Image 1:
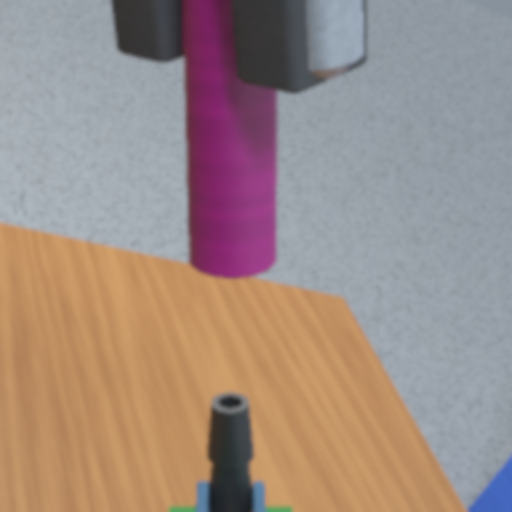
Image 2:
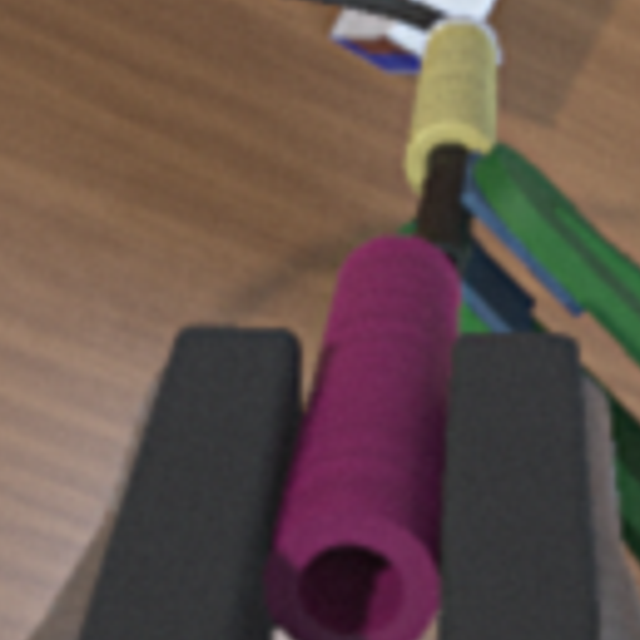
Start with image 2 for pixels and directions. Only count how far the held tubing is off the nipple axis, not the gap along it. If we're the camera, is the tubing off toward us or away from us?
toward us

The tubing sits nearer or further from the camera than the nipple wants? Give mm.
Nearer, 3.1 mm.

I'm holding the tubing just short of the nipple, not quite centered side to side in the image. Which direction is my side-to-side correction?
Rightward.

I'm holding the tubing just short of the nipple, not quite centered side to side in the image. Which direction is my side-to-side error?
Leftward.

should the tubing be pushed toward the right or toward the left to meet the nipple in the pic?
toward the right
